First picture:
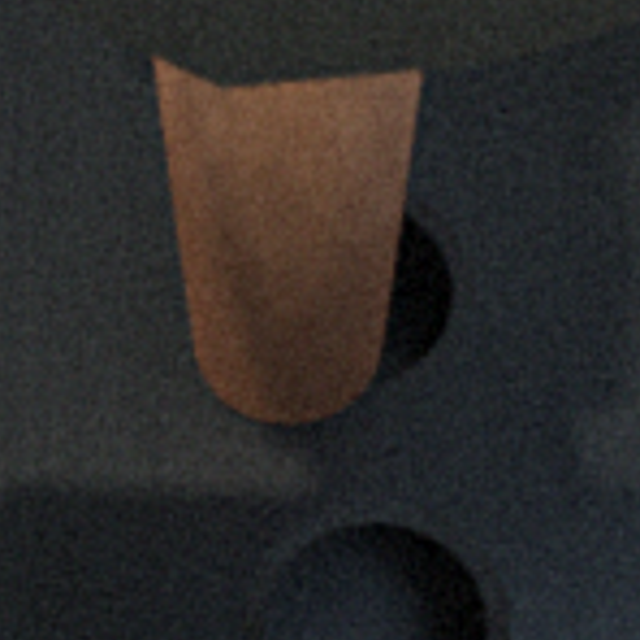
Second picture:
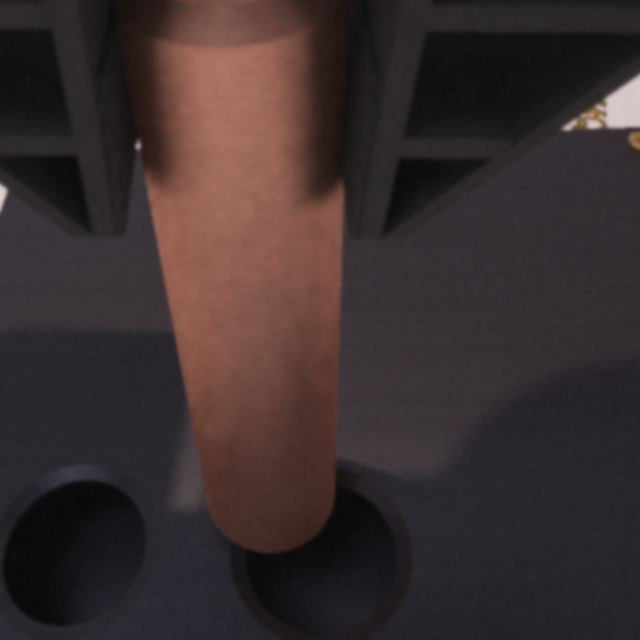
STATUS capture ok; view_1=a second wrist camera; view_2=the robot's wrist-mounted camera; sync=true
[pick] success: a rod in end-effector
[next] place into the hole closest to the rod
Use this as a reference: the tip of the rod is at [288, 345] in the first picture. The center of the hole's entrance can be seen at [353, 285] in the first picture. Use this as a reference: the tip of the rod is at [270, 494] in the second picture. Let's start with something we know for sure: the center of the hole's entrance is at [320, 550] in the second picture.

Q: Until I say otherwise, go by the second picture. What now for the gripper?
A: Swing the rod's upper end 3.3 degrees left, pivoting on its tip. Shift the rod 5.2 mm right and 7.7 mm closer to the camera. Then slide it straight in.

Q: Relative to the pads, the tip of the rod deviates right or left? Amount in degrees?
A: right, 3.9 degrees
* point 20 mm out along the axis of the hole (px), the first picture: [366, 192]
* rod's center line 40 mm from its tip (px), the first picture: [288, 106]
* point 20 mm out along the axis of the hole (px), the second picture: [310, 476]
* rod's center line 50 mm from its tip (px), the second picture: [250, 248]
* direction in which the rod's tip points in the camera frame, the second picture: [0.07, 0.72, 0.69]
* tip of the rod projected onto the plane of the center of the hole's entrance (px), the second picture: [271, 500]
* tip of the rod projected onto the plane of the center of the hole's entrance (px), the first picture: [287, 351]
